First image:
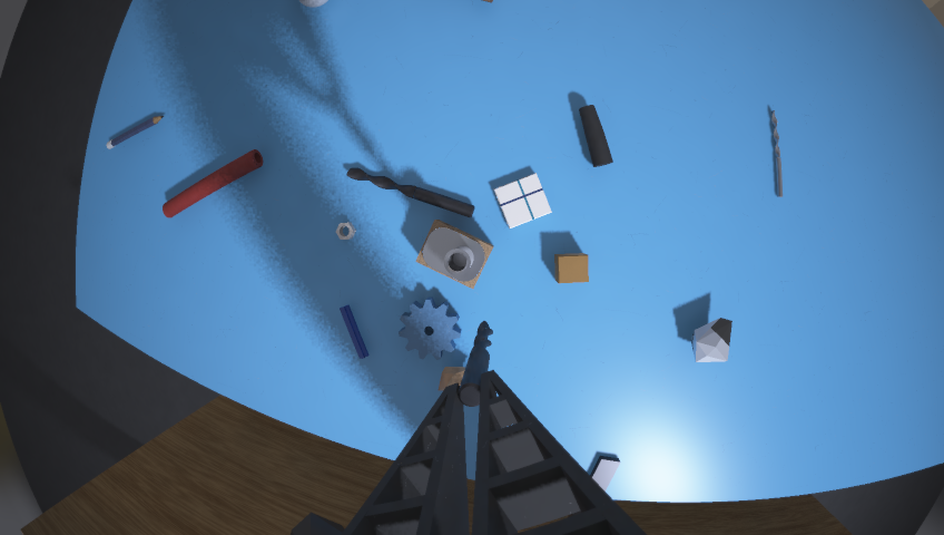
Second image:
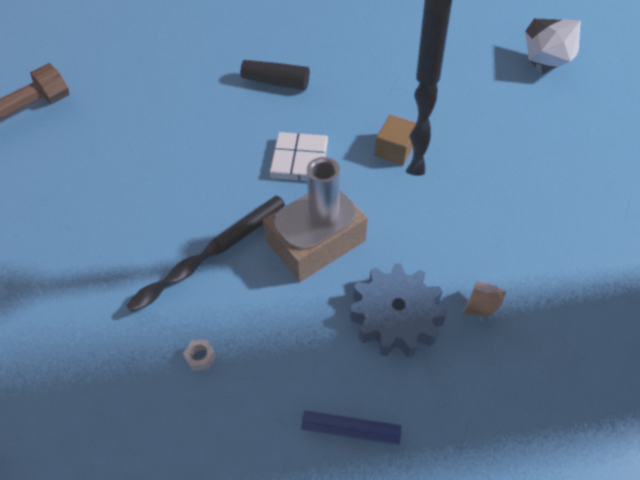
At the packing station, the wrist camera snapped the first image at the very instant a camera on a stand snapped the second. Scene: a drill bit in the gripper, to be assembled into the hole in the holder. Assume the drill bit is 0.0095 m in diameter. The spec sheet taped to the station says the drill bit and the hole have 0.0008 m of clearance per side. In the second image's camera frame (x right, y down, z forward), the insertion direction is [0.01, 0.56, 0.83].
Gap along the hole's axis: 1.2 mm
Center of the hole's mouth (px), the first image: [457, 262]
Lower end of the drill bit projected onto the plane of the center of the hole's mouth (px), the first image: [486, 327]
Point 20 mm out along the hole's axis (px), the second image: [322, 139]
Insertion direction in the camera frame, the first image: [0.06, -0.11, 0.99]
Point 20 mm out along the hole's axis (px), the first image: [453, 265]
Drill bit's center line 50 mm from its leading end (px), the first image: [480, 352]

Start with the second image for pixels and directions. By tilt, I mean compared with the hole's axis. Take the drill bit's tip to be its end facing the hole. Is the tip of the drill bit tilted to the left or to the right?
The tip is tilted to the right.
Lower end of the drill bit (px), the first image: [486, 327]
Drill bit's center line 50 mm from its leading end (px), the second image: [426, 90]
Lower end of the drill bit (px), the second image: [415, 172]

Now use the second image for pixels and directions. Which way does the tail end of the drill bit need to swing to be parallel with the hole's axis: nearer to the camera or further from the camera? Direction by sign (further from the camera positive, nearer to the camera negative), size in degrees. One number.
1

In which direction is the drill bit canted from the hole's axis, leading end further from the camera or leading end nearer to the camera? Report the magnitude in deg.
Further, 1°
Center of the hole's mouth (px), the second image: [323, 169]
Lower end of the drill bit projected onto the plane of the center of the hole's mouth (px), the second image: [414, 174]
